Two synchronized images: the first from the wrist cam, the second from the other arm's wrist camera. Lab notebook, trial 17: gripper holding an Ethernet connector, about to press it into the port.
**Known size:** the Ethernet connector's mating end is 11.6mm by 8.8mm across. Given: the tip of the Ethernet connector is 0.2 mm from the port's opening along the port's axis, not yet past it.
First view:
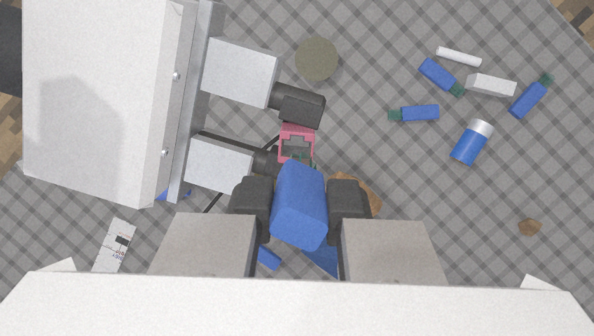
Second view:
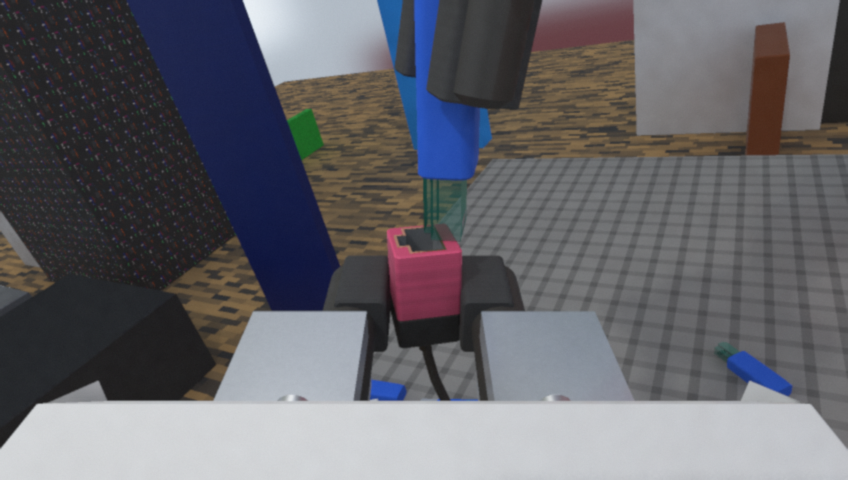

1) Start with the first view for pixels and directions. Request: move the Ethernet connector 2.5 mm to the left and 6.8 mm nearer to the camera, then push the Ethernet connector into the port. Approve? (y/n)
No. Roll the Ethernet connector 21° anticlockwise, as seen from its rear end. Then make that move, and slide it straight in.
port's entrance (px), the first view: (296, 148)
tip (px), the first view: (300, 164)
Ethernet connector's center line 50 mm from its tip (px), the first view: (298, 219)
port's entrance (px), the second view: (422, 238)
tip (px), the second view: (449, 230)
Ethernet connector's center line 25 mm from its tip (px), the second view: (449, 122)
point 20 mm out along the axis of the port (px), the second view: (421, 151)
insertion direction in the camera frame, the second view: [0.02, 0.90, 0.43]
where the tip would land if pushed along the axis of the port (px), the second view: (449, 231)
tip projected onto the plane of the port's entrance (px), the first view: (300, 163)
